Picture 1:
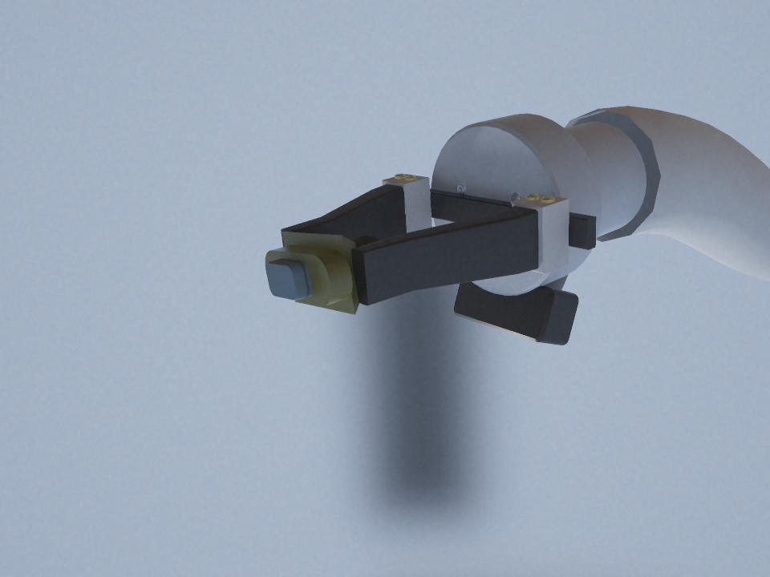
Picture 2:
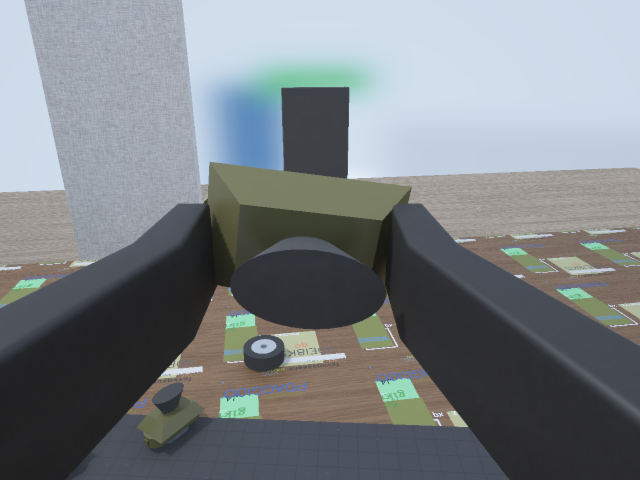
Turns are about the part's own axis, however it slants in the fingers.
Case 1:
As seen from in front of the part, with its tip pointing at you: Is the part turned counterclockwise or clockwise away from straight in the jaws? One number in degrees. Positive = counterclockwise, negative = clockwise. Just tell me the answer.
8
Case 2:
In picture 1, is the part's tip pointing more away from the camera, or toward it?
Toward
